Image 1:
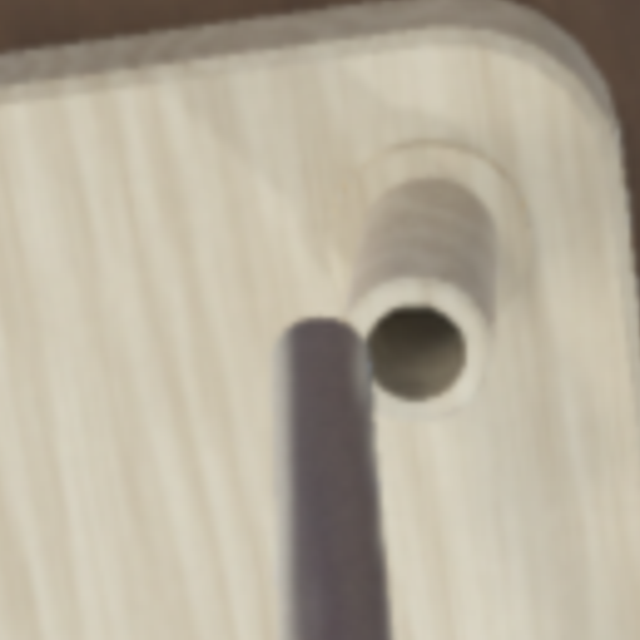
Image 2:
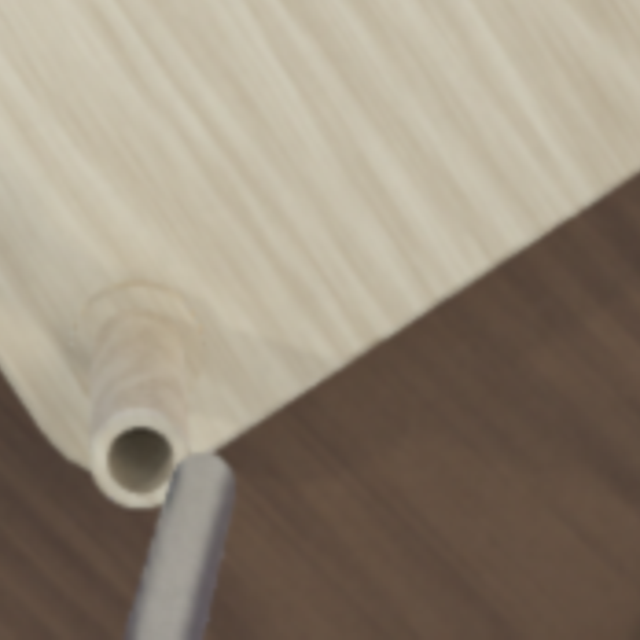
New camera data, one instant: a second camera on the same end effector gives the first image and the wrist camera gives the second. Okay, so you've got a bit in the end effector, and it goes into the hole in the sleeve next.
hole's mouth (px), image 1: [415, 353]
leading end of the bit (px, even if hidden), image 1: [320, 356]
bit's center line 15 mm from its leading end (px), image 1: [327, 492]
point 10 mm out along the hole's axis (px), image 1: [407, 413]
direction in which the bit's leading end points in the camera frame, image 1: [0.00, -0.55, 0.84]
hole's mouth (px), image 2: [140, 460]
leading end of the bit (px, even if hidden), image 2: [204, 483]
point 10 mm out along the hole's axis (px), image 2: [142, 519]
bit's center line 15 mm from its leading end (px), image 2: [183, 560]
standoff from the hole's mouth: 5.4 mm
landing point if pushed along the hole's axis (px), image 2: [201, 452]
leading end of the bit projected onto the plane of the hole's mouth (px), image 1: [326, 324]

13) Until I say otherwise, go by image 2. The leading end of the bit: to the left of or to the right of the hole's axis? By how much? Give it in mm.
5.4 mm right

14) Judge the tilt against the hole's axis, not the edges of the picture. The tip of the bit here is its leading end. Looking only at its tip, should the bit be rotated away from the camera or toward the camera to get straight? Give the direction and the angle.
Toward the camera, 6°

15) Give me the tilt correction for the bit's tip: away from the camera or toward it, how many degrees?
Toward the camera, 6°

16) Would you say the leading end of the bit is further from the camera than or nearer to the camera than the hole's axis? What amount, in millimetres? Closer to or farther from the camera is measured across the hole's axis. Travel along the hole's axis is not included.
0.4 mm nearer

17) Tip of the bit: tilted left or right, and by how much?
Right by 8°

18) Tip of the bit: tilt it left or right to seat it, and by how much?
Left by 8°

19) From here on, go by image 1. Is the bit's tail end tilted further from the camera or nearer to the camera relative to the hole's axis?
further

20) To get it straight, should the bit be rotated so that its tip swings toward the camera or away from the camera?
Away from the camera

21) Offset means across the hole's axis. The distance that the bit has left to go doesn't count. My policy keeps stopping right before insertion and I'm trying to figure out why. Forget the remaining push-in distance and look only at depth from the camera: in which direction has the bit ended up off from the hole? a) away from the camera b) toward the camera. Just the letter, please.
b

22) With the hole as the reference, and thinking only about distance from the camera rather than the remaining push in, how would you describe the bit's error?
Closer to the camera than the target
